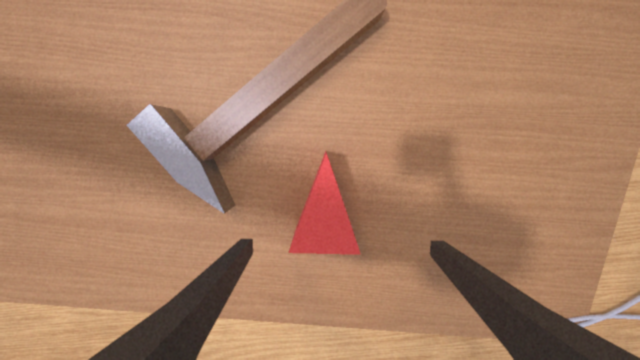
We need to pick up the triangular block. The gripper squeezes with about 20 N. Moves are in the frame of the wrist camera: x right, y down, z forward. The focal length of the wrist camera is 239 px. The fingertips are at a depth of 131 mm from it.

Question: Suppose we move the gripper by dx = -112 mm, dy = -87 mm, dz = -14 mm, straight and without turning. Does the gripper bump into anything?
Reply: No
